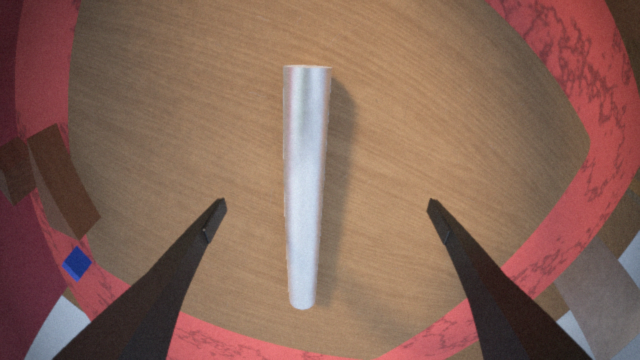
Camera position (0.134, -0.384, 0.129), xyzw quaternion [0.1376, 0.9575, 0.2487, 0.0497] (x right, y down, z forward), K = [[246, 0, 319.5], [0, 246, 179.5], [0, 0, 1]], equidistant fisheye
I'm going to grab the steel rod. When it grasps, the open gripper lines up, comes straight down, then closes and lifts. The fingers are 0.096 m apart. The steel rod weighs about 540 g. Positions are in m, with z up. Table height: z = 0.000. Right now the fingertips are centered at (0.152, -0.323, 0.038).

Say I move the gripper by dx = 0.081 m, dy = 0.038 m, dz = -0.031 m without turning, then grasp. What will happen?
A finger hits the steel rod on the way in.
